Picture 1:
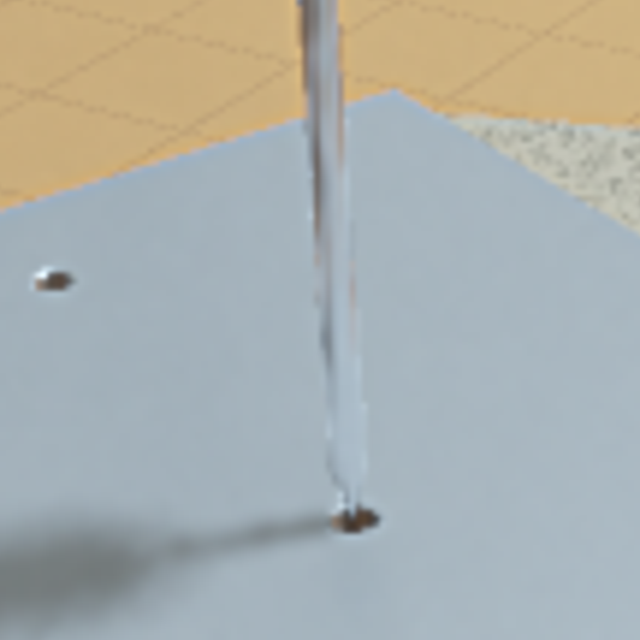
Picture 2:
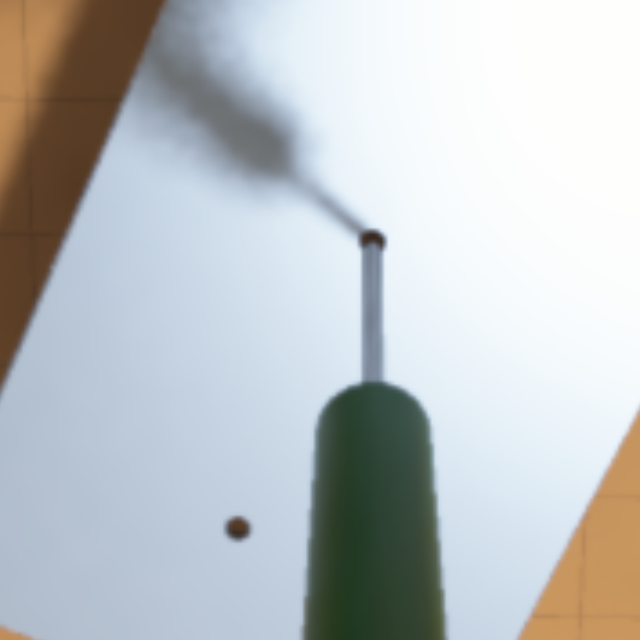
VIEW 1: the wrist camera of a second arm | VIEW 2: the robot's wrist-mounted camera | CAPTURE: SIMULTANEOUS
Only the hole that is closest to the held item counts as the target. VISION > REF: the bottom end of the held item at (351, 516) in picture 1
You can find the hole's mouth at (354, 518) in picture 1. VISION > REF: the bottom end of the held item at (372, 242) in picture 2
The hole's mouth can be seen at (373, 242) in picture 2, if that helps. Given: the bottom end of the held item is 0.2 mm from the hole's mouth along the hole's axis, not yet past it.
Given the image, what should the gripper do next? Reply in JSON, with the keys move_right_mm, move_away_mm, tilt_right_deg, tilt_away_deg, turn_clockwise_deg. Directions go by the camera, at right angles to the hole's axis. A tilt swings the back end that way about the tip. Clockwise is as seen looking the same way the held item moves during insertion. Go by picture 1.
{"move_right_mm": 0.1, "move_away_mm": 0.0, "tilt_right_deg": 0, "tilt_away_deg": 0, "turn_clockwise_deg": 0}
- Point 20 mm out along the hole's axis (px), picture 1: (332, 191)
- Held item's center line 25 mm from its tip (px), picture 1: (324, 100)
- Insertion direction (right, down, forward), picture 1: [0.02, 0.89, 0.46]
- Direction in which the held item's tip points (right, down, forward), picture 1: [0.02, 0.89, 0.45]
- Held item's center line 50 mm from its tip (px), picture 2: (374, 526)
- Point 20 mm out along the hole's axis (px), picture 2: (373, 333)
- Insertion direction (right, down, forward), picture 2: [0.00, -0.23, 0.97]
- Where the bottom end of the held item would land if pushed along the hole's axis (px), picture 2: (372, 241)
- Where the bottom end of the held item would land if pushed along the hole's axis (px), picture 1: (351, 518)
